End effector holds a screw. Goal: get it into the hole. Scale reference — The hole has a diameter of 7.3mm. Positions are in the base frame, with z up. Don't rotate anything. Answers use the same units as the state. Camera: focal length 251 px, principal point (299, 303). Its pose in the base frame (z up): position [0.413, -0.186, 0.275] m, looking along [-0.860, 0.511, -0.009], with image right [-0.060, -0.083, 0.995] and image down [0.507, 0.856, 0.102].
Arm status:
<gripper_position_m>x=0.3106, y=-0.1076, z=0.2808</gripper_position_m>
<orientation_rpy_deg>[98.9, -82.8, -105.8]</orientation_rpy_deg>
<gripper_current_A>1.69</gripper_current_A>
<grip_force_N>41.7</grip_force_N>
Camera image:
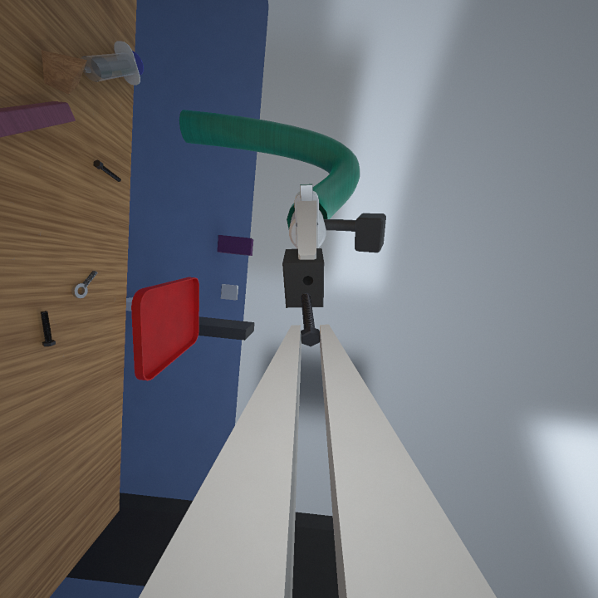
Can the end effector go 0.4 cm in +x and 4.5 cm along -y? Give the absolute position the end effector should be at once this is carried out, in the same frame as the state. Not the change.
x=0.3146, y=-0.1526, z=0.2808
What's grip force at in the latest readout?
41.7 N
